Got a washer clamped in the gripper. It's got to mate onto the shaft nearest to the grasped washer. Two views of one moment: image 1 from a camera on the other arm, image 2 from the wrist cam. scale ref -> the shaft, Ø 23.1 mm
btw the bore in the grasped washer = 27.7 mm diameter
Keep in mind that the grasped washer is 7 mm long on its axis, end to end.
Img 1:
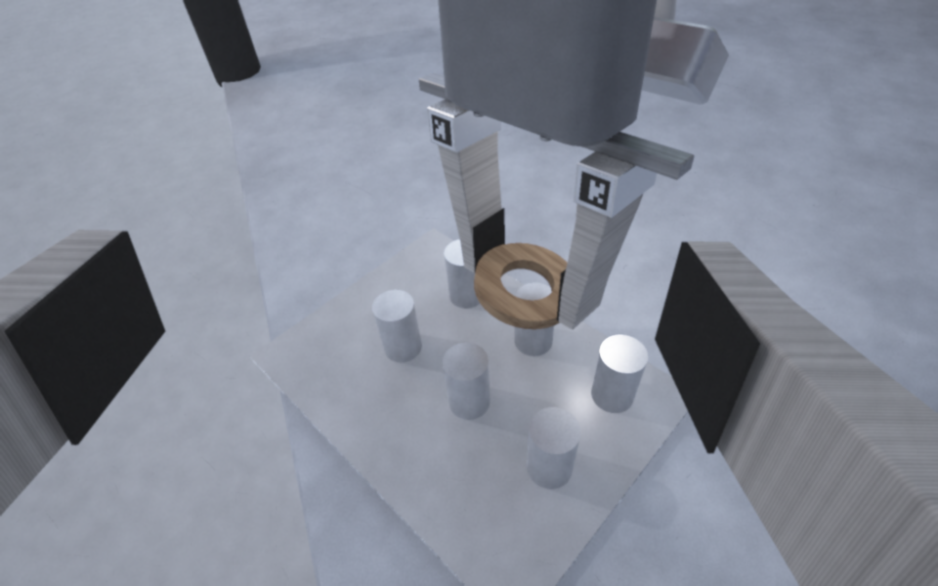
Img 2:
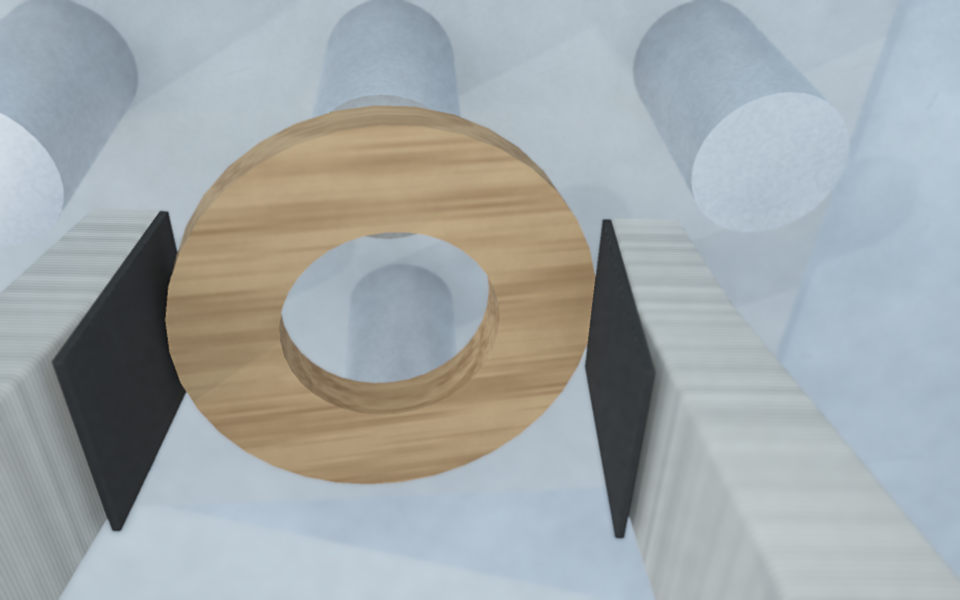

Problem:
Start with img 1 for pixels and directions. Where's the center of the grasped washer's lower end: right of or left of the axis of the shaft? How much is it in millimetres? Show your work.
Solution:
Leading end at [525, 288], shaft at [536, 297]
Gap along the axis ≈ 16.4 mm
Pushed straight on, it lands at [524, 308]
Its miss has a component of 11.3 px left
Scale that way ≈ 1.84 px/mm
Offset = 11.3 / 1.84 = 6.1 mm
So: 6.1 mm left
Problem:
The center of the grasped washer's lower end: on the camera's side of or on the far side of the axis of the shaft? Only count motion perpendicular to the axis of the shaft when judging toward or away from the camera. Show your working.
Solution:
Img 1: leading end at [525, 288], shaft at [536, 297]
Img 2: leading end at [387, 300], shaft at [385, 171]
Let g be the gap along the axis, d the offset away from img 1's camera, and s the offset to the right in img 1
s ≈ -6.1 mm
In img 1 it looks 4.6 mm out along the axis: 0.66 g + 0.75 d + 0.01 s = 4.6
In img 2 it looks 17.0 mm out along the axis: 0.49 g - 0.64 d - 0.59 s = 17.0
Solving: g = 16.5 mm, d = -8.3 mm
So: camera's side
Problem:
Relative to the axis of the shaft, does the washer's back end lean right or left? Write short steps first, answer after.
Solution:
Leading end at [525, 288]
10 mm back along its center line: [528, 275]
If it were straight, that would be at [525, 275]
The difference has a component of 3.2 px right
At about 1.99 px/mm, that's 3.2 / 1.99 = 1.6 mm
Its back end leans asin(1.6 / 10) = 9° that way, so its leading end points left
So: right
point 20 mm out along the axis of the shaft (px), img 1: [537, 272]
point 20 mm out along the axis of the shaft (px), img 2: [381, 252]
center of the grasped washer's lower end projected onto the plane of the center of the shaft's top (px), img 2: [389, 232]
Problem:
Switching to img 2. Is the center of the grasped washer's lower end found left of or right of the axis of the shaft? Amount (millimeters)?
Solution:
1.0 mm right
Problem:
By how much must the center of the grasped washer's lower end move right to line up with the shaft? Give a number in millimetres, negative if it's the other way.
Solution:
-1.0
